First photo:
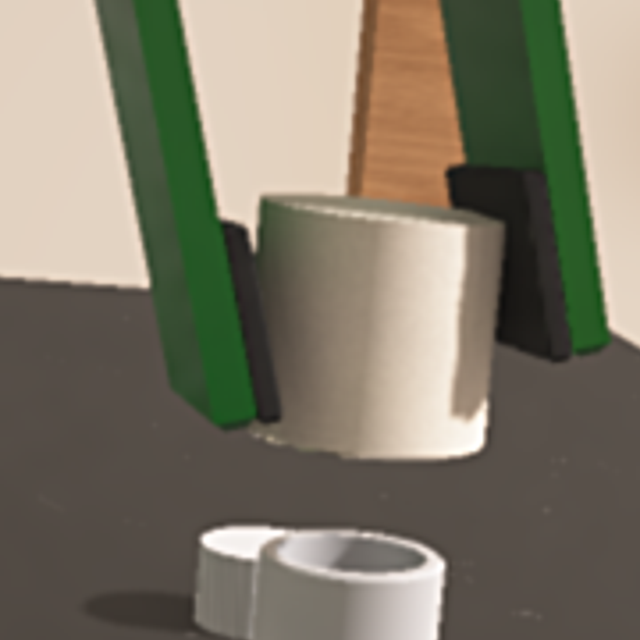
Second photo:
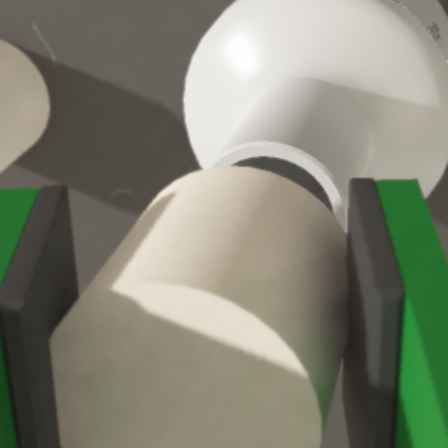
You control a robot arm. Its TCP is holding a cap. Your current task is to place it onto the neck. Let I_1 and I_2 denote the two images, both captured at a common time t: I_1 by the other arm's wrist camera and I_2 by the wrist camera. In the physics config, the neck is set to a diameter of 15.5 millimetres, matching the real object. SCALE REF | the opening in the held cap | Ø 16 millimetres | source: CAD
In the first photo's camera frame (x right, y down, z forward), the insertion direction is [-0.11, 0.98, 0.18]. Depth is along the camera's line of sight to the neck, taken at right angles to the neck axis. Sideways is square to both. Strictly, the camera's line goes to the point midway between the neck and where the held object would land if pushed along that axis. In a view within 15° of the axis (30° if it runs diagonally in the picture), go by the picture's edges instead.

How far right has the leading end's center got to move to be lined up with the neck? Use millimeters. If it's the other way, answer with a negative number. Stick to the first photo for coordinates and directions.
0
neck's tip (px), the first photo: [352, 553]
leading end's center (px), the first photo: [362, 434]
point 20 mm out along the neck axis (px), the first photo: [373, 318]
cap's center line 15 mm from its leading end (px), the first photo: [379, 254]
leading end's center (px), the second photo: [245, 269]
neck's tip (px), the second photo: [269, 215]
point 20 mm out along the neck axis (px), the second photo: [213, 336]
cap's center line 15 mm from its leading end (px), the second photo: [193, 377]
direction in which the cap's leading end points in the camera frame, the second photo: [0.19, -0.33, 0.92]
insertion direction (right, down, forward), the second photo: [0.19, -0.33, 0.92]
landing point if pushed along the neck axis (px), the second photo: [270, 214]
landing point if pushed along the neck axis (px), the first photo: [351, 553]
